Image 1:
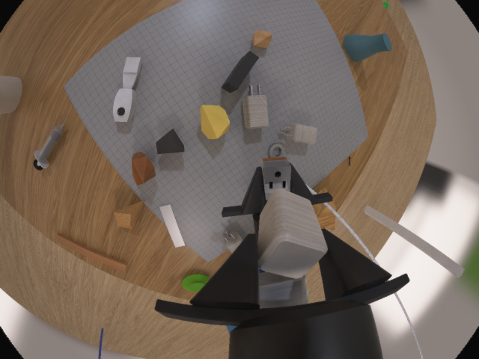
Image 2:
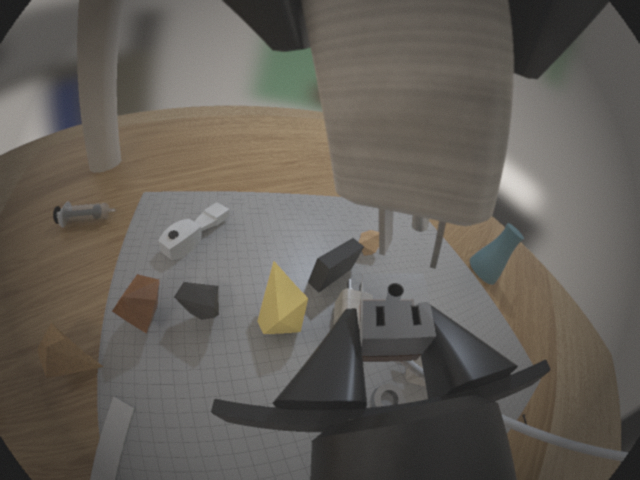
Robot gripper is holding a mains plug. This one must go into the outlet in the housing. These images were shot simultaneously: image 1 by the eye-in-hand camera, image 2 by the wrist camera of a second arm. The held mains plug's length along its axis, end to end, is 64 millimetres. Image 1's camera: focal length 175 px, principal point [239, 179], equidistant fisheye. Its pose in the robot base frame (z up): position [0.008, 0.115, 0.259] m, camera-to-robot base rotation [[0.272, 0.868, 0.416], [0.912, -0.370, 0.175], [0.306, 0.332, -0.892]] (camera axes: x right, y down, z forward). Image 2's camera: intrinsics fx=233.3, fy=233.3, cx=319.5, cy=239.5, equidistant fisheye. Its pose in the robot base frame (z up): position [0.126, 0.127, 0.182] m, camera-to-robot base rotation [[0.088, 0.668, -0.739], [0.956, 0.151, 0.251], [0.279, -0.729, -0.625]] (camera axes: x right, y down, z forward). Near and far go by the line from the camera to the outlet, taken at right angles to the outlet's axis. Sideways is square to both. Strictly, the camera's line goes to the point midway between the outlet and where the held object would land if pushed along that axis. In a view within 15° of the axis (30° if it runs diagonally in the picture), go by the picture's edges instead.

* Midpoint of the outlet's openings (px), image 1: [277, 180]
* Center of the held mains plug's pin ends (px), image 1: [283, 197]
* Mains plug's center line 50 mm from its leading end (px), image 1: [289, 242]
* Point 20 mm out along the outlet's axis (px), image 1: [281, 190]
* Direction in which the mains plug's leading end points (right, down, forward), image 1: [0.13, -0.41, 0.90]
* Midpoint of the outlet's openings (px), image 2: [397, 303]
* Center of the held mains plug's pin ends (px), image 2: [414, 240]
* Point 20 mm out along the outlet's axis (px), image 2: [408, 266]
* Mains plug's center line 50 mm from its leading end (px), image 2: [413, 21]
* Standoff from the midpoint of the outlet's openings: 30.5 mm
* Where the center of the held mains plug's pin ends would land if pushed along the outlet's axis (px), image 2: [396, 303]
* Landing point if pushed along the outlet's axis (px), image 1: [277, 180]

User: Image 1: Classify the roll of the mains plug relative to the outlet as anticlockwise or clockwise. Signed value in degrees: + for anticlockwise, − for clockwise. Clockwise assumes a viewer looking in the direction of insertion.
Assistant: -25

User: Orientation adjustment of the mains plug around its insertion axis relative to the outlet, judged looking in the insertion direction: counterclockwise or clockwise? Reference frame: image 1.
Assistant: counterclockwise

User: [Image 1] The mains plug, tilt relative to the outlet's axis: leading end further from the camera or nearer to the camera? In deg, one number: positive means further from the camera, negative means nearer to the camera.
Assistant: 3

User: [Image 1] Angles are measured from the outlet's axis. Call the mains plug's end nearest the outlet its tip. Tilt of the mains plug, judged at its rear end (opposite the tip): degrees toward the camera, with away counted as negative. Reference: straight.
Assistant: 3°

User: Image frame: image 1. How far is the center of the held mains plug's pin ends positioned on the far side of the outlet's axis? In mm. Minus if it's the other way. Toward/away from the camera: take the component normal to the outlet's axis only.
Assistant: 0.2

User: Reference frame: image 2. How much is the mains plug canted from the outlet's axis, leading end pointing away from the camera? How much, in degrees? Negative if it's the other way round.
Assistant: 0

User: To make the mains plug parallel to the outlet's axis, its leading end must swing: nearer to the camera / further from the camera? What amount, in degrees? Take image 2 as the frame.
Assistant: 0 deg

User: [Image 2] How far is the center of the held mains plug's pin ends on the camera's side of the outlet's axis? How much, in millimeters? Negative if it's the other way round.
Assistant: 0.3
